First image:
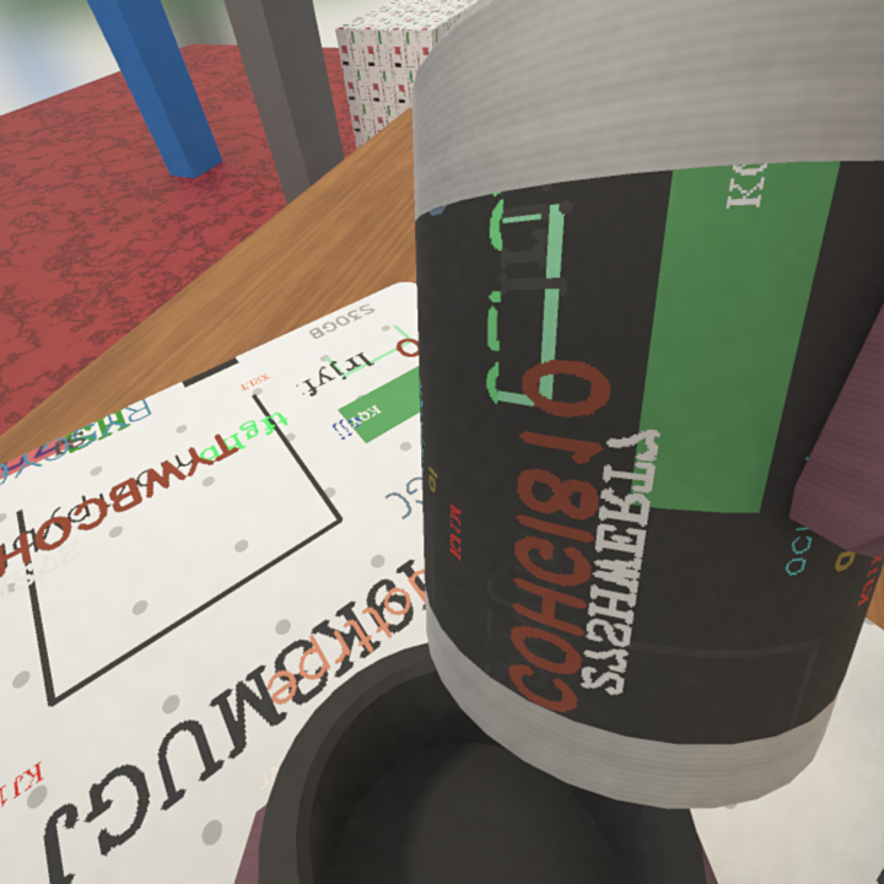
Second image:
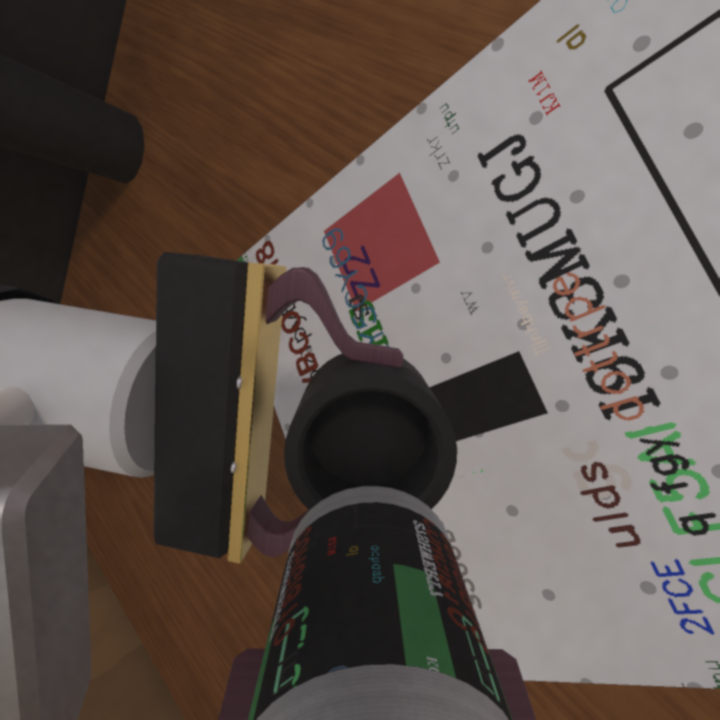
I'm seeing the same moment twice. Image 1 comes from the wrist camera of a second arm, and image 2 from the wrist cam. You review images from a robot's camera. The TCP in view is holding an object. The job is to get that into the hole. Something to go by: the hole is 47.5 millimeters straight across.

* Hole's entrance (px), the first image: [475, 785]
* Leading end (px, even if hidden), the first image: [600, 633]
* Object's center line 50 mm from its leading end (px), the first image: [651, 210]
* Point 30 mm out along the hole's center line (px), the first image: [478, 616]
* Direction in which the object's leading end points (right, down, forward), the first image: [0.01, 0.95, 0.32]
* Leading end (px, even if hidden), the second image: [370, 553]
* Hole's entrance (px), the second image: [370, 458]
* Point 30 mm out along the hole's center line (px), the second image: [375, 512]
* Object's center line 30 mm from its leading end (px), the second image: [375, 658]
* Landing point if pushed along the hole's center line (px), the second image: [367, 499]
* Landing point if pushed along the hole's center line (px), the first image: [583, 776]

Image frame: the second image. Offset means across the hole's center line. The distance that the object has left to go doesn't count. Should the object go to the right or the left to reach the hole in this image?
The right

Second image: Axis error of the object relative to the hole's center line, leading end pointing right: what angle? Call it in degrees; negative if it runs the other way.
0

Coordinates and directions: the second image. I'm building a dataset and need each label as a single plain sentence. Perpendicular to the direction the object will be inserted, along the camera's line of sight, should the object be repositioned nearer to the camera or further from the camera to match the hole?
It should be repositioned nearer to the camera.
